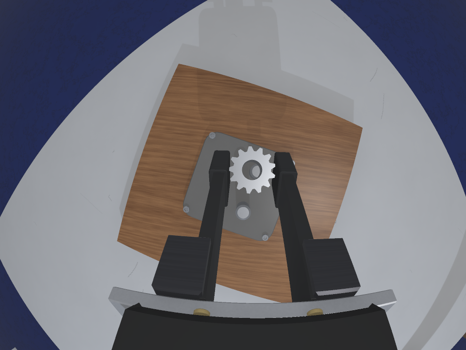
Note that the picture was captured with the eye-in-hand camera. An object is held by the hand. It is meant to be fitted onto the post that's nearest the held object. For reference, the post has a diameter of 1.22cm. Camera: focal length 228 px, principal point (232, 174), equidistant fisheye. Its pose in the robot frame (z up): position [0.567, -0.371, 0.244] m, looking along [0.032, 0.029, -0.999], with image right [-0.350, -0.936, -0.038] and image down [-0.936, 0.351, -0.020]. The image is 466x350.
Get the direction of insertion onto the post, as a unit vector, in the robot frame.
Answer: [0.00, 0.00, -1.00]
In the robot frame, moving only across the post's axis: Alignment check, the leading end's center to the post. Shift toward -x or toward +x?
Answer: -x
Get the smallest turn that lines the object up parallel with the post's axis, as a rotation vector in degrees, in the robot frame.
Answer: [0, 0, 0]
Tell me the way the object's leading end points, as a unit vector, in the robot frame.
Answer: [0.00, 0.00, -1.00]
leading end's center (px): (250, 170)
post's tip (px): (257, 171)
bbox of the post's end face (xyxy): [252, 165, 263, 177]
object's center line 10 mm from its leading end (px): (251, 170)
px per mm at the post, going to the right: 1.3
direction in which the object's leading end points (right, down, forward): [0.04, 0.02, 1.00]
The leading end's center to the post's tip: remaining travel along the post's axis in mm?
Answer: Hard to tell when looking along the axis: probably 0 to 17 mm. A look from the side would help.
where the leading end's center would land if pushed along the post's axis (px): (250, 171)
